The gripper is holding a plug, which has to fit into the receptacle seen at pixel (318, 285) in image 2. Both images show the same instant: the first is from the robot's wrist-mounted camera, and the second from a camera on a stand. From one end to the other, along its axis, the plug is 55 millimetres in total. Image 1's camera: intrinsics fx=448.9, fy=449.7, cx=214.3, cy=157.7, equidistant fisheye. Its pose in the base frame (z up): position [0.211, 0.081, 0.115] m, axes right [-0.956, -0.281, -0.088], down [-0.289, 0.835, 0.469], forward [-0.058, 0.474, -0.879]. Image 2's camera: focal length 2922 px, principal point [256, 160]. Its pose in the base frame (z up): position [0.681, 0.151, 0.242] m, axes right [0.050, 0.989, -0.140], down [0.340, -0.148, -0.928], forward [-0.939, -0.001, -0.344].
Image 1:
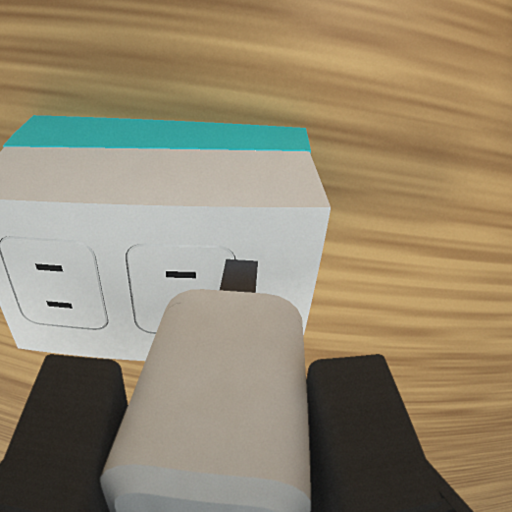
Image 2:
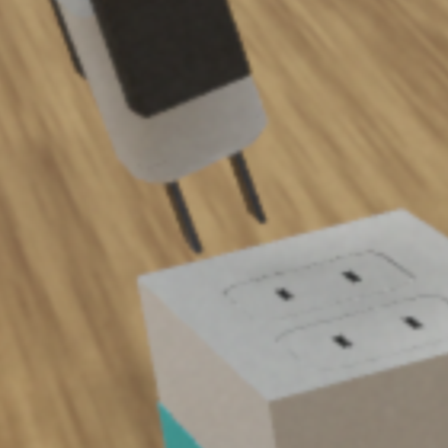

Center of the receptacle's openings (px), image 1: [181, 294]
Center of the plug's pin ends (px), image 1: [240, 289]
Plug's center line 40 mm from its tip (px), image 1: [217, 449]
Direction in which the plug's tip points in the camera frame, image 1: [0.12, -0.29, 0.95]
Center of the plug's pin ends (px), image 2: [226, 233]
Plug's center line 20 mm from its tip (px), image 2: [191, 138]
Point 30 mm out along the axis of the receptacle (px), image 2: [290, 123]
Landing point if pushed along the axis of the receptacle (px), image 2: [235, 283]
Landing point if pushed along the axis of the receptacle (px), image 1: [238, 258]
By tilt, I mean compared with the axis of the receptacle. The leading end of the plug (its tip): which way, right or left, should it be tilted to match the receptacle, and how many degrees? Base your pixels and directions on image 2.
Left, 9.0°
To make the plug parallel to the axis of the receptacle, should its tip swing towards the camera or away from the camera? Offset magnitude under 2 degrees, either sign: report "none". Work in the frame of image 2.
Towards
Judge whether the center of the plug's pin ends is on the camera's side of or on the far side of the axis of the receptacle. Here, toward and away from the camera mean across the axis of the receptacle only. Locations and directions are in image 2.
Far side
